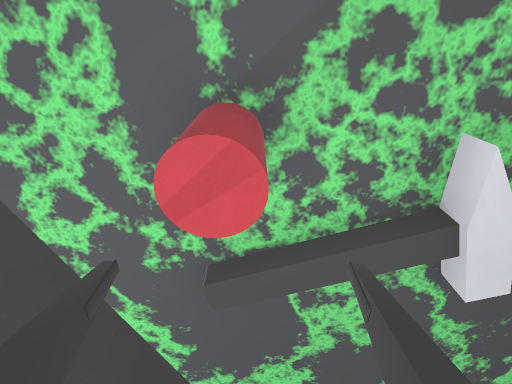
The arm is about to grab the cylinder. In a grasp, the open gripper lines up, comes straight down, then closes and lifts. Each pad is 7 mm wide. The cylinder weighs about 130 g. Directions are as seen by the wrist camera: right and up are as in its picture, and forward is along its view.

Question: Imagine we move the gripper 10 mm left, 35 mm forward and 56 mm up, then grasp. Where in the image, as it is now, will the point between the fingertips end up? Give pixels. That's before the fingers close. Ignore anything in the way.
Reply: [220, 151]

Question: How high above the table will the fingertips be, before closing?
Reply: 32 mm

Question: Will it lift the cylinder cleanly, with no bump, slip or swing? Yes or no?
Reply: Yes

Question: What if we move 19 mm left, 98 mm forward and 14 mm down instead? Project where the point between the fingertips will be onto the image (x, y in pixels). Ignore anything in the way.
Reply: [219, 251]

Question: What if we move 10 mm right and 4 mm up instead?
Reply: [256, 256]
